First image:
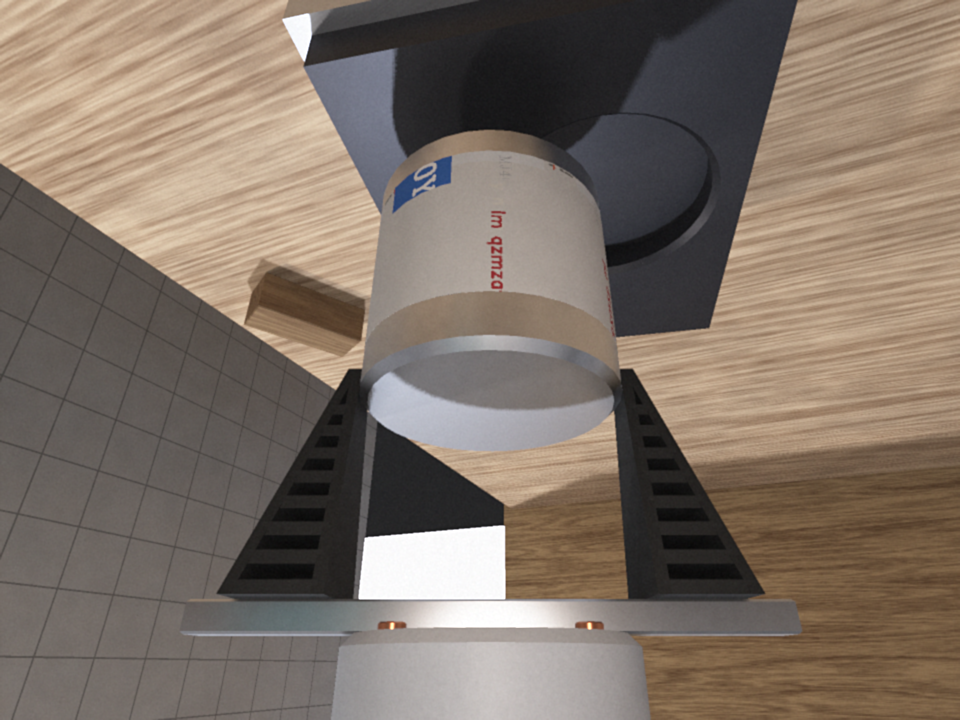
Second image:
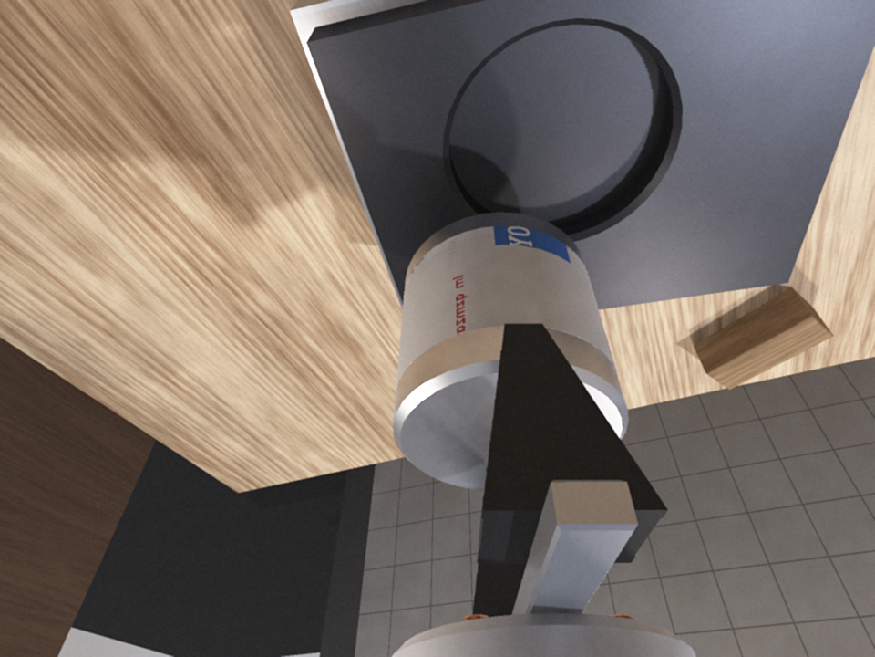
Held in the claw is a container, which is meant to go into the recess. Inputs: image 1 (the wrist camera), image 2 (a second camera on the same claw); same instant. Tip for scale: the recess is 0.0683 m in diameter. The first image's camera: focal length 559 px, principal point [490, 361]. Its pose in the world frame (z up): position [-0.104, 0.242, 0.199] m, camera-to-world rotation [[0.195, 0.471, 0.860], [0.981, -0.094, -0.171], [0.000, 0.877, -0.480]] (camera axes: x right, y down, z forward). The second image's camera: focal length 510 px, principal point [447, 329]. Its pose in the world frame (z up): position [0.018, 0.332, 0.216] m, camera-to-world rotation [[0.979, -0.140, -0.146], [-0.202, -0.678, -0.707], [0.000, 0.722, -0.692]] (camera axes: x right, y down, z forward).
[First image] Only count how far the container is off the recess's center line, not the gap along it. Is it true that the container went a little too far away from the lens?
No

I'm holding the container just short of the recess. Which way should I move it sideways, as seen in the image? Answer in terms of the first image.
Right.

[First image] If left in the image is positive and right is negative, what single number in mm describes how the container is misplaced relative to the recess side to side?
+33.6 mm
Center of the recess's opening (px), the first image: [603, 208]
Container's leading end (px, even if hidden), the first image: [490, 214]
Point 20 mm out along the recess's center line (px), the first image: [609, 257]
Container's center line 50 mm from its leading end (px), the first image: [490, 373]
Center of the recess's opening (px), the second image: [559, 150]
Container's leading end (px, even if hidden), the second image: [494, 285]
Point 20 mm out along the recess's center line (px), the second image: [570, 184]
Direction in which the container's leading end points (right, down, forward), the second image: [0.00, -0.72, 0.69]
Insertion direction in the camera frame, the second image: [0.00, -0.72, 0.69]
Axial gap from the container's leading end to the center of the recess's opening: 20.6 mm
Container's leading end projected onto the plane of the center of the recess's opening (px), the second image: [490, 247]
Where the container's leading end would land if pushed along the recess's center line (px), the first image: [490, 162]

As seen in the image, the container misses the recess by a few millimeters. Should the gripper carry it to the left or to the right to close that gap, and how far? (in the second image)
To the right, 27.8 mm

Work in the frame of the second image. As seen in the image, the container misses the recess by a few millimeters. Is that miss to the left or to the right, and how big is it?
To the left, 27.8 mm
